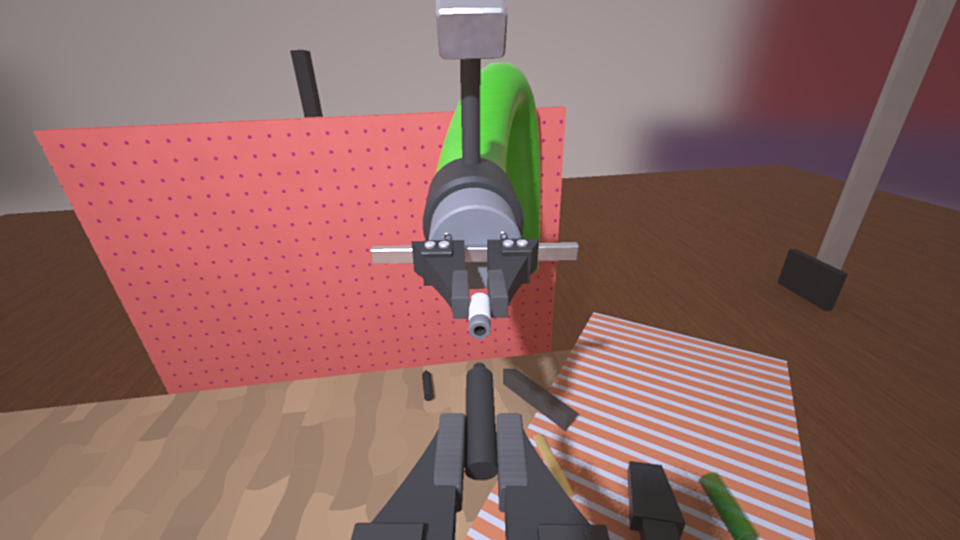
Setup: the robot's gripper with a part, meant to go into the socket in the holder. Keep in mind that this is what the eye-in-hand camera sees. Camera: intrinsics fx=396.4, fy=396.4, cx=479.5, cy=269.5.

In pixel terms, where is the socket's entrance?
(479,330)

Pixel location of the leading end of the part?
(479,366)

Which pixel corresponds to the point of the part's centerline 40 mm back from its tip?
(481,459)

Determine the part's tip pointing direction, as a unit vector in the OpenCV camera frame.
[-0.02, -0.55, 0.83]

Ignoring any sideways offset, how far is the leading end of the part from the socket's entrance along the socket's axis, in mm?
20 mm

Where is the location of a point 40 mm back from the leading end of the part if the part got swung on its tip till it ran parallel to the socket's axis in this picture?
(478,454)

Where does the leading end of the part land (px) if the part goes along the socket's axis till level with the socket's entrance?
(479,335)

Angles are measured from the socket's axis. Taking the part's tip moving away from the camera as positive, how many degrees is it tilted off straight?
-3.9°

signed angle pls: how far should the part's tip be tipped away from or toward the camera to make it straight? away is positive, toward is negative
+3.9°

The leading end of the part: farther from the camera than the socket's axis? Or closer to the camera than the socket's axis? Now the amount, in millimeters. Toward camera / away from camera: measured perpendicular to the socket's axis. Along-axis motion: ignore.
Farther, 2 mm

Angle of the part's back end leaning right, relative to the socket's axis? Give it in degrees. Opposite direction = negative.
1.0

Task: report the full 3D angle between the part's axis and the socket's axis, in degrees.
4.1°
